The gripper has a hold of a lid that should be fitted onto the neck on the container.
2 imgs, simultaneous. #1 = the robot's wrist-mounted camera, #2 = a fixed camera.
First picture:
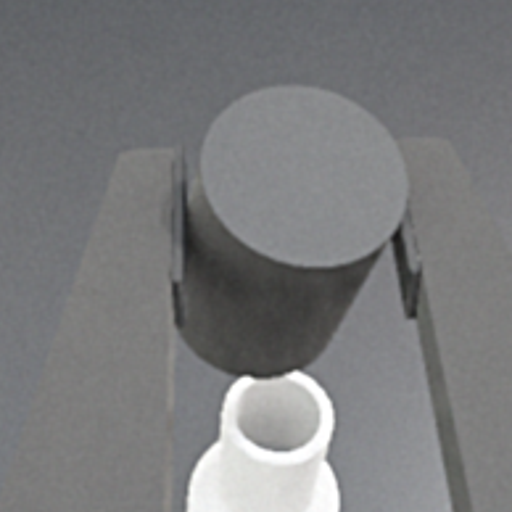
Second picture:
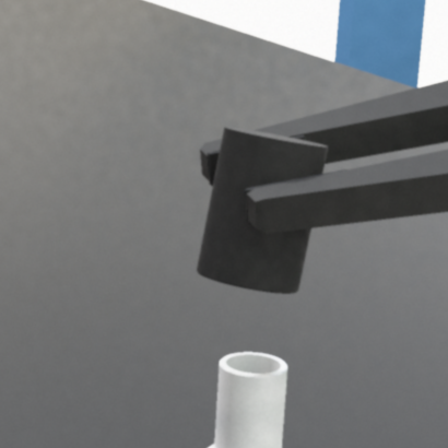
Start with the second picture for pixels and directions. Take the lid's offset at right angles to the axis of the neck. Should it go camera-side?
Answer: No.

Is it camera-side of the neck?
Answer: Yes.

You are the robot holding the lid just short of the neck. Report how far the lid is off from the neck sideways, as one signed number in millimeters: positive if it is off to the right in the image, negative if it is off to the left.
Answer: -2.2 mm

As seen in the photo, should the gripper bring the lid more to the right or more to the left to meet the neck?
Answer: It should bring it more to the right.

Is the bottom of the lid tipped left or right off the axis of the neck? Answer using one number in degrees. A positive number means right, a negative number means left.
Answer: -8

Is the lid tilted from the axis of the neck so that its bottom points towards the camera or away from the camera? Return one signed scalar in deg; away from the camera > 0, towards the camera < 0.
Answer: -9

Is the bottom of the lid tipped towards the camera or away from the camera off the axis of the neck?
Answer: Towards
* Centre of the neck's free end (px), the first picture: [278, 413]
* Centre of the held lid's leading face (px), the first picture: [253, 299]
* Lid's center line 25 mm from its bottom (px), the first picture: [299, 185]
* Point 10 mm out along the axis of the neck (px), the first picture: [285, 369]
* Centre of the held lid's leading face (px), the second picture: [247, 281]
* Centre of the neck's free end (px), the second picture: [253, 363]
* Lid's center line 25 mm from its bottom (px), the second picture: [273, 150]
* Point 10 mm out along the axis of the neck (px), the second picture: [256, 315]
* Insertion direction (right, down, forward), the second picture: [-0.04, 0.96, 0.29]
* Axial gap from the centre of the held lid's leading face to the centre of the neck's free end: 1.82 cm
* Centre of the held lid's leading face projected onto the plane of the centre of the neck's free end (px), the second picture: [241, 372]
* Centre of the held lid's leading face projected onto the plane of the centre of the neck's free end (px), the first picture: [243, 385]

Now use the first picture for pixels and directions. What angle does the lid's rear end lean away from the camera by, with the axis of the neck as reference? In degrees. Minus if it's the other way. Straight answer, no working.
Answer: -9

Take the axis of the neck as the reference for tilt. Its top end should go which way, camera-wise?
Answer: Away from the camera.
